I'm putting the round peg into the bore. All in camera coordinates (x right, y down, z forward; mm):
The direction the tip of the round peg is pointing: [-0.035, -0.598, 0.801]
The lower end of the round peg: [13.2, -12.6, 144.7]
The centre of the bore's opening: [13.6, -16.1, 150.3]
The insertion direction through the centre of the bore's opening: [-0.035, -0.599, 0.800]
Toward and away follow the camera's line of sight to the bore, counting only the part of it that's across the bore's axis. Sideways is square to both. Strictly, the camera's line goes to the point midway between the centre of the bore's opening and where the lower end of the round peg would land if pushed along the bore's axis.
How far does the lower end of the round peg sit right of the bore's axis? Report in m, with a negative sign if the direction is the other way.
-0.0005
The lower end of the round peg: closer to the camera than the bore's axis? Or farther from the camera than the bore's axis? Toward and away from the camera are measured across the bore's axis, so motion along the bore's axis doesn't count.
closer
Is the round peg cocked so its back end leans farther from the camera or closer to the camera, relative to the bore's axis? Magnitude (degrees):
0 degrees
